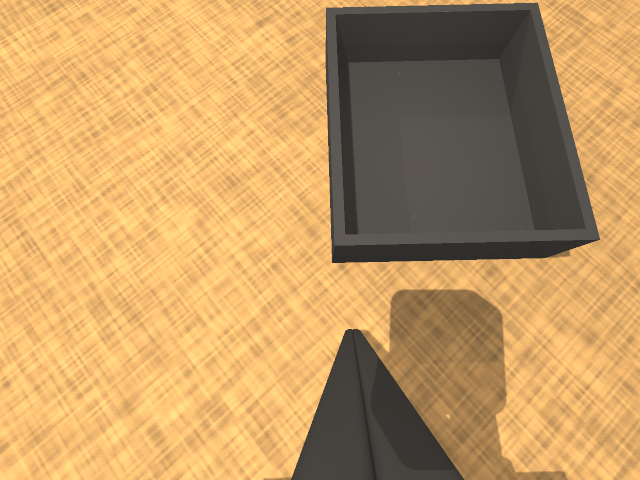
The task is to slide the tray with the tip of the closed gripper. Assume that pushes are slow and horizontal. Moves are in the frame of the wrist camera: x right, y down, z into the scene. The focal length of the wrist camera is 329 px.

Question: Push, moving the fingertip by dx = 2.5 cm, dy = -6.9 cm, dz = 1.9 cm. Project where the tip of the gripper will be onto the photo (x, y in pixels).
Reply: (406, 155)

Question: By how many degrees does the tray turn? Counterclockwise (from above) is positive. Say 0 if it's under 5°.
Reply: -6

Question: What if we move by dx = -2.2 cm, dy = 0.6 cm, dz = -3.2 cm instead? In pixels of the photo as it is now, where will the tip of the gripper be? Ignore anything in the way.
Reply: (282, 389)

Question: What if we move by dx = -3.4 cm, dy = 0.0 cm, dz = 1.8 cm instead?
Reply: (266, 320)

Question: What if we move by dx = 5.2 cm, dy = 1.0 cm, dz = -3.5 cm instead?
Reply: (568, 407)

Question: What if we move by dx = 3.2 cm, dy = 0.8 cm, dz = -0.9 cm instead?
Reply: (451, 363)
